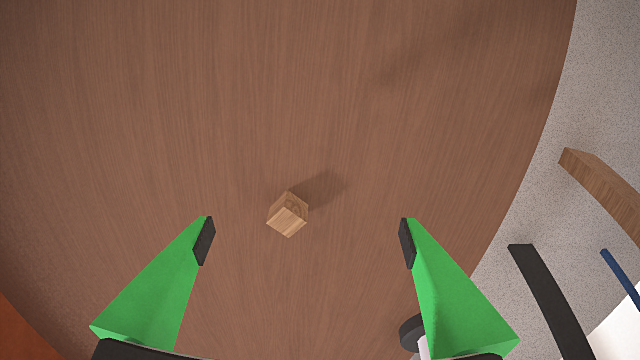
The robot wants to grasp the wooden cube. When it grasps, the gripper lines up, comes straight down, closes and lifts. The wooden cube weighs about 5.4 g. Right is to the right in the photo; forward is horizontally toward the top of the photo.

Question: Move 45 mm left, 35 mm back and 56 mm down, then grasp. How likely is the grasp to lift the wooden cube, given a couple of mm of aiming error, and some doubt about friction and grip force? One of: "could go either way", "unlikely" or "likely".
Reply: likely

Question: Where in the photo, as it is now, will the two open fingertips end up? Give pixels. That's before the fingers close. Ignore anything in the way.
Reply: [192, 209] and [318, 211]

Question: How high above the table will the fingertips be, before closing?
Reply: 6 mm
